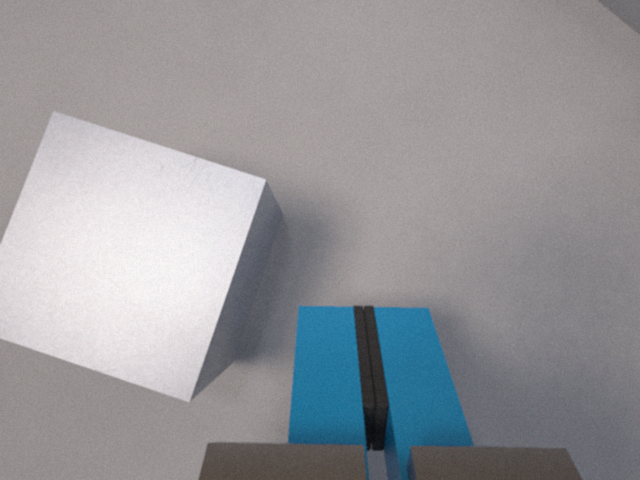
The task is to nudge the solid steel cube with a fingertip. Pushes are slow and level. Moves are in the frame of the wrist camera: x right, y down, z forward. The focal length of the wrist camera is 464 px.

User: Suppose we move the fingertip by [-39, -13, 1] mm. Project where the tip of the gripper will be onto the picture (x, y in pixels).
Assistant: [192, 269]

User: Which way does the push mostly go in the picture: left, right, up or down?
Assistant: left

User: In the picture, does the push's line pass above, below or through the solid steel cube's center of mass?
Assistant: Through it

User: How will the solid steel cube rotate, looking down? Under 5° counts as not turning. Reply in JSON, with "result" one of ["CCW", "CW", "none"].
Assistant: {"result": "none"}
